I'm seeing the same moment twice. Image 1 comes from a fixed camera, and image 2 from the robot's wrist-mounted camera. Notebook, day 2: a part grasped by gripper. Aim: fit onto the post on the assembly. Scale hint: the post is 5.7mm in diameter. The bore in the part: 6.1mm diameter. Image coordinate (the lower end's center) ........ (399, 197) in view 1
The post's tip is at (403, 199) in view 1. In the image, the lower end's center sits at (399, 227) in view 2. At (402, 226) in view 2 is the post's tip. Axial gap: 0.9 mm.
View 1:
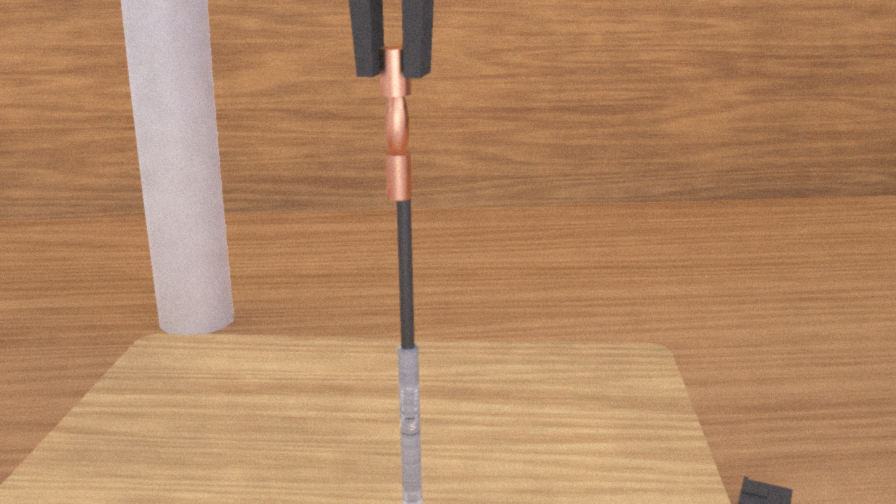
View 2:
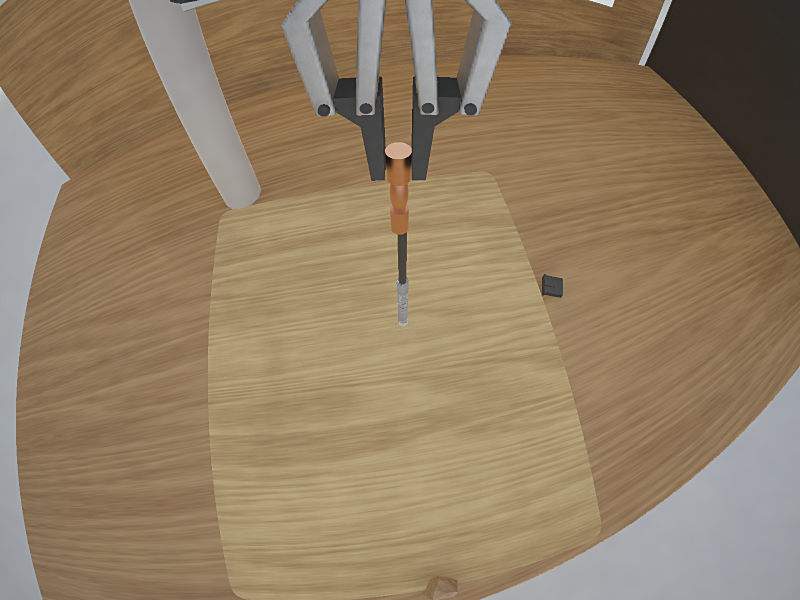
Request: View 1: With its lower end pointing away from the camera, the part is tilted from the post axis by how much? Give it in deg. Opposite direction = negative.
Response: 0.0
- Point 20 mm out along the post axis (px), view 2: (401, 203)
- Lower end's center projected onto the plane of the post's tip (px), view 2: (399, 228)
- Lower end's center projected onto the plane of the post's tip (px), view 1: (399, 199)
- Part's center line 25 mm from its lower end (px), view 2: (399, 198)
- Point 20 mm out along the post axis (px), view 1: (402, 148)

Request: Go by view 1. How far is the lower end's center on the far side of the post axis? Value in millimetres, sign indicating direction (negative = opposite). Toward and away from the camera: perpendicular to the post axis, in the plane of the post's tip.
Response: -0.9

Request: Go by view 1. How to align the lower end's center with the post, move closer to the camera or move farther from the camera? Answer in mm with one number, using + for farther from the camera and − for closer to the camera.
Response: 0.9

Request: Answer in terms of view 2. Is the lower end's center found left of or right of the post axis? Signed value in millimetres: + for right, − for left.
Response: -1.3

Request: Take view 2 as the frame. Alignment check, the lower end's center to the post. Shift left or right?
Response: Right
